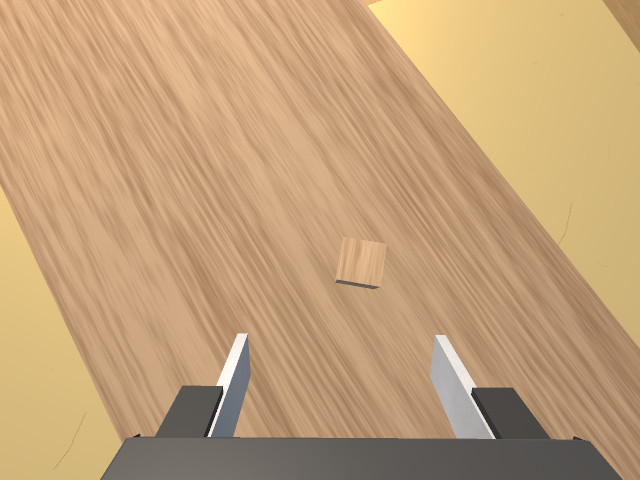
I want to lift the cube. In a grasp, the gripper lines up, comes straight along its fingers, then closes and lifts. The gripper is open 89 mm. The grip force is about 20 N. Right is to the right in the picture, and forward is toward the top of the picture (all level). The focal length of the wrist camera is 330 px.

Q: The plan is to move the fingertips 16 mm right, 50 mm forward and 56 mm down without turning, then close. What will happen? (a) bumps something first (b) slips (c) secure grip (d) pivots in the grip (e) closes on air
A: c
